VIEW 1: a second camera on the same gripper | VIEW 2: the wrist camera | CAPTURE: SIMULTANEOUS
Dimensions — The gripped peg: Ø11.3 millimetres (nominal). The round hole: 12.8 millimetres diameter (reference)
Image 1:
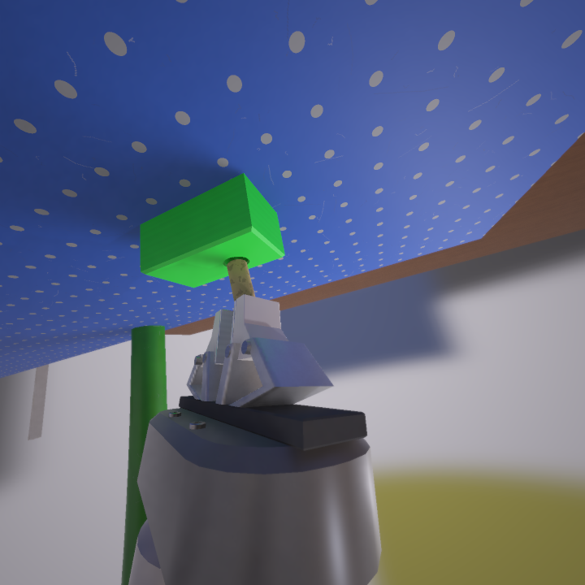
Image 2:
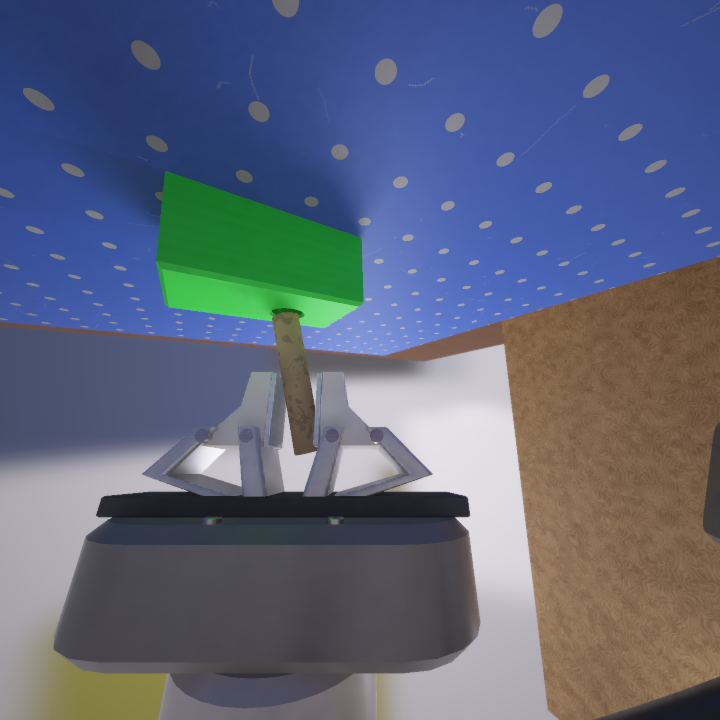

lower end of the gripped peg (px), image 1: (236, 265)
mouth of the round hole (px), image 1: (236, 262)
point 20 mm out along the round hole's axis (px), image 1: (240, 296)
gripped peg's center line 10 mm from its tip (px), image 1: (240, 280)
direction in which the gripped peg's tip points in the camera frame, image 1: [-0.29, -0.87, 0.40]
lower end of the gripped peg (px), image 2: (285, 317)
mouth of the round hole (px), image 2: (287, 314)
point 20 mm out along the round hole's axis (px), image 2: (286, 359)
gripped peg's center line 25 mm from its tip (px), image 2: (295, 373)
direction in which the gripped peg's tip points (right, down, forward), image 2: [-0.21, -0.96, 0.17]
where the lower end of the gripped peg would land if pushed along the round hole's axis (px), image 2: (285, 314)
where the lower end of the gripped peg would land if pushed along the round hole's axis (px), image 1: (236, 263)
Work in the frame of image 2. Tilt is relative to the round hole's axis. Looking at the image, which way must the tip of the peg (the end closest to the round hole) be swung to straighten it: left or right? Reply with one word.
right
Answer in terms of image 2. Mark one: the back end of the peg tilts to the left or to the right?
right
